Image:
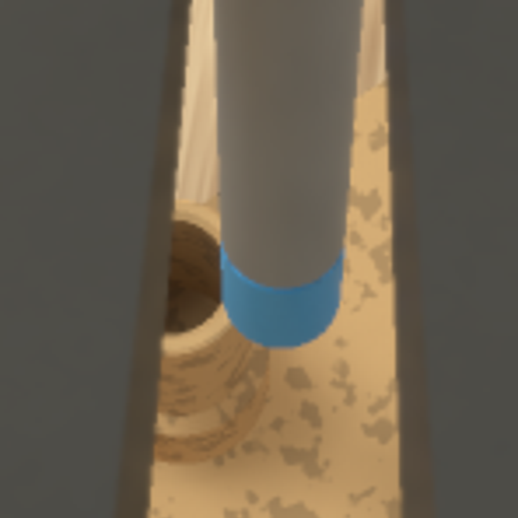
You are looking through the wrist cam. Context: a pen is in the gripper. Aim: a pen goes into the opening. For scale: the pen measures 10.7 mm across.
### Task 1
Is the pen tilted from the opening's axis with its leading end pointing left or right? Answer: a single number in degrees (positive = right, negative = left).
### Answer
-1
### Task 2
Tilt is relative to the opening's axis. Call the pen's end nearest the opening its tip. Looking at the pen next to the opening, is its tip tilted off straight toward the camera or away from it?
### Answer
Its tip is tilted off toward the camera.
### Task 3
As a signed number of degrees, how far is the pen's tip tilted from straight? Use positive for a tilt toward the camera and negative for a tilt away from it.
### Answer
+9°
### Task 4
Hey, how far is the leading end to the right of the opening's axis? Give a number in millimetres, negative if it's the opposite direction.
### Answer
10
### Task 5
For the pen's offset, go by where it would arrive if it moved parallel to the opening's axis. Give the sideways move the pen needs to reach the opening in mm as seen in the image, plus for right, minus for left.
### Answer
-10 mm
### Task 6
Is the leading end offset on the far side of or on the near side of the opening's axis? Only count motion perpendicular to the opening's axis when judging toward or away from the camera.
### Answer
near side
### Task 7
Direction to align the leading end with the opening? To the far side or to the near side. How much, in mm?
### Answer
5 mm to the far side
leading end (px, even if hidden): (281, 296)
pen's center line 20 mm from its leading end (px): (283, 195)
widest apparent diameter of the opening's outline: 117 px
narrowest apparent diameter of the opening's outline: 114 px
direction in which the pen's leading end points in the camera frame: [-0.01, 0.61, 0.79]
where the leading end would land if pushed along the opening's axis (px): (280, 323)
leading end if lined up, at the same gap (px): (166, 245)
